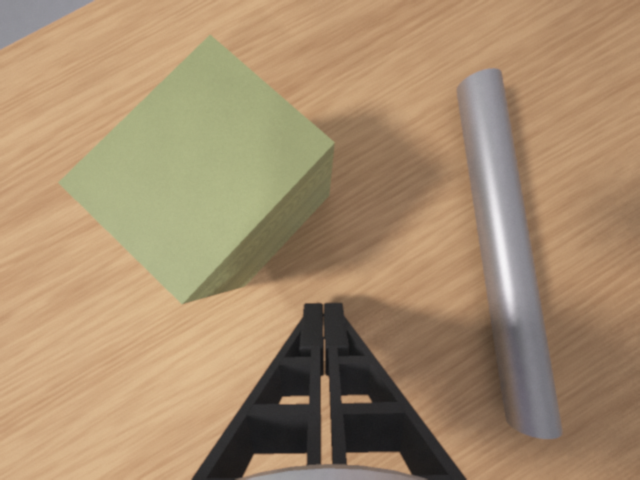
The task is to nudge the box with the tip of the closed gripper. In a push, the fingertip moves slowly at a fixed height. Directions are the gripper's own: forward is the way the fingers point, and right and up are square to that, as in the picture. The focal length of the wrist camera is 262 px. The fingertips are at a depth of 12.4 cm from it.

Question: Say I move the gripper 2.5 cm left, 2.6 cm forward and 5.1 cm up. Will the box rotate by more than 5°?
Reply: Yes

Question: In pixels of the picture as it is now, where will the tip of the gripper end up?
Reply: (269, 197)
